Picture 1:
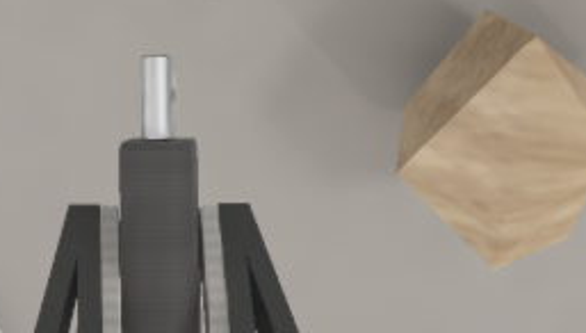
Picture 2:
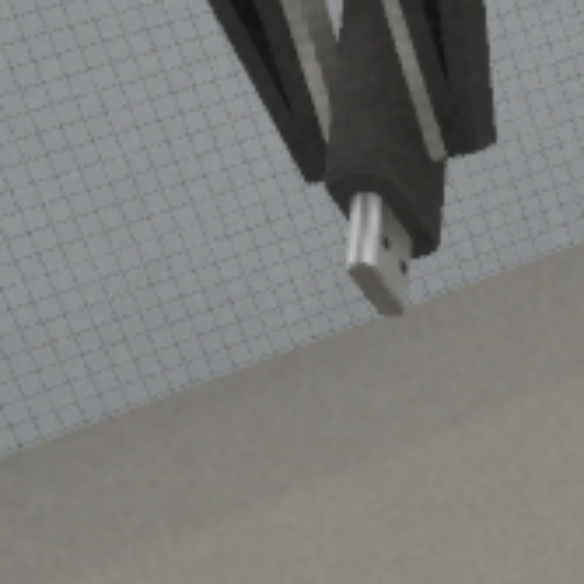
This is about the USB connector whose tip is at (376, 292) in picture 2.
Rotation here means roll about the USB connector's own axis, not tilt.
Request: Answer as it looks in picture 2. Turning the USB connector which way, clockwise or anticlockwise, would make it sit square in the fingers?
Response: Anticlockwise
